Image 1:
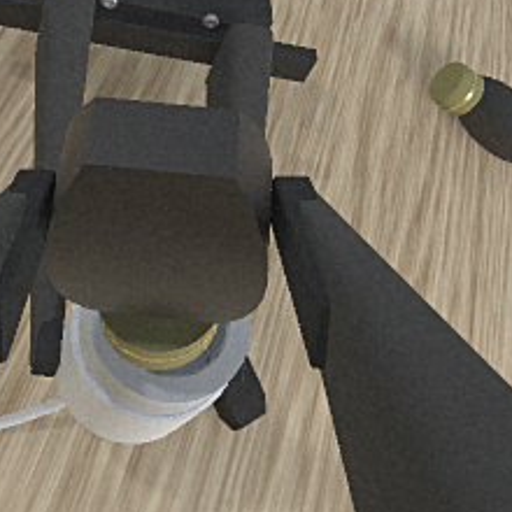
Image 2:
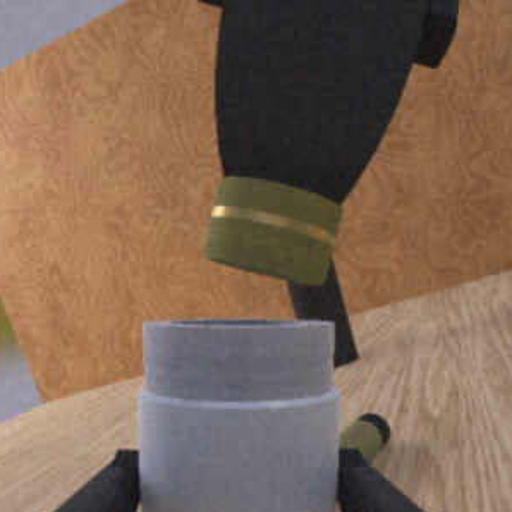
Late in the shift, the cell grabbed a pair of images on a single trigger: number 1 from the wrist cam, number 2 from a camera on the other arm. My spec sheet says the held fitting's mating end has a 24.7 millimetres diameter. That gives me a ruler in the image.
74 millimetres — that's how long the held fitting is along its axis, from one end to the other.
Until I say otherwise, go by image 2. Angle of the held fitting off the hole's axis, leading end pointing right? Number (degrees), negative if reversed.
-13.3
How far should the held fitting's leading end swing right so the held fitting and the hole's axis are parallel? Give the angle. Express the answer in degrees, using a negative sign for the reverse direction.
13.3
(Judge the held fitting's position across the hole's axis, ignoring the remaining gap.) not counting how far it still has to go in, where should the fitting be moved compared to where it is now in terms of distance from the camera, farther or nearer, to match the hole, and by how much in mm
nearer, 2.7 mm
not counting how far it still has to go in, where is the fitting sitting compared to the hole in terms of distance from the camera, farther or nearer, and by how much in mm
farther, 2.7 mm
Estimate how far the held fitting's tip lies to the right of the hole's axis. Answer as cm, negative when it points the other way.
0.48
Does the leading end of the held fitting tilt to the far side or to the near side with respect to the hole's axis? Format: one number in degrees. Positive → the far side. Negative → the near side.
-1.1
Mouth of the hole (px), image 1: (171, 314)
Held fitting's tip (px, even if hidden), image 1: (159, 310)
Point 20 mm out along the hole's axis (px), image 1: (196, 285)
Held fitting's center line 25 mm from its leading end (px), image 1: (160, 268)
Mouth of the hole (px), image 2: (238, 322)
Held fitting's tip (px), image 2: (263, 272)
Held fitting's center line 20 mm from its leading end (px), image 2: (287, 168)
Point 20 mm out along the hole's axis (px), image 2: (238, 216)
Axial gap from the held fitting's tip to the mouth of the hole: 0.97 cm
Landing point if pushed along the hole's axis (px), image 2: (263, 321)
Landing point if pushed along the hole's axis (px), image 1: (149, 324)
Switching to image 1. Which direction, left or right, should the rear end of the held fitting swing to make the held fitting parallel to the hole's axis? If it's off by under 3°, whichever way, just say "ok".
Right
